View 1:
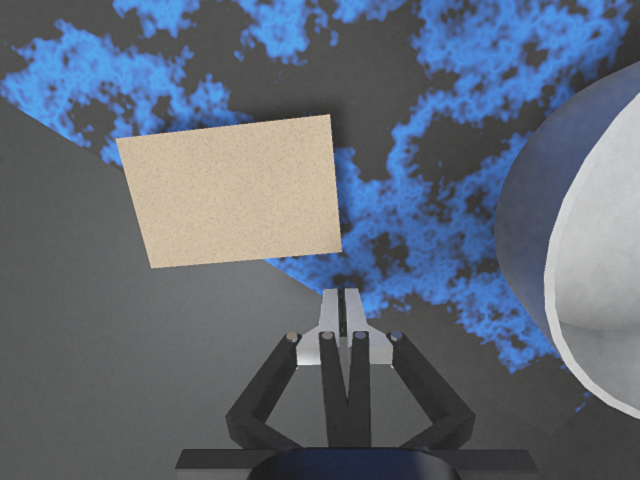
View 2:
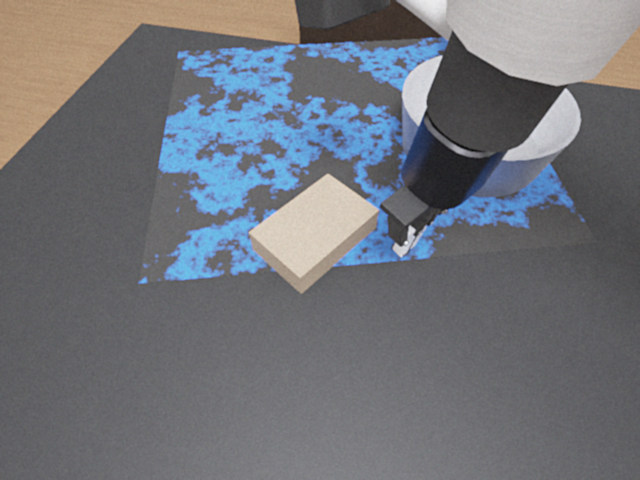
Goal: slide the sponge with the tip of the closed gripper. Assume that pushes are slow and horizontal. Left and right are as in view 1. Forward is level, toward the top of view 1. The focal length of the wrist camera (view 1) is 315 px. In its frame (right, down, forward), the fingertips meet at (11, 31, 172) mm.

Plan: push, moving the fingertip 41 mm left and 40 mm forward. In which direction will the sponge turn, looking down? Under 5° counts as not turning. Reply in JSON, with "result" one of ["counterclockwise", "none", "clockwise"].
{"result": "none"}

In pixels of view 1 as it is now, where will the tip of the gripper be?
(262, 224)

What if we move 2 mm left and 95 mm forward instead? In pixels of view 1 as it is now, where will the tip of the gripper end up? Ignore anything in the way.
(341, 107)

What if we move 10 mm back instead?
(340, 313)

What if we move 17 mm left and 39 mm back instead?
(310, 356)

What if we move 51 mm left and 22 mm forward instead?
(245, 257)

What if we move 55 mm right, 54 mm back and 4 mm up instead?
(435, 386)

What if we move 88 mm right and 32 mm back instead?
(496, 350)
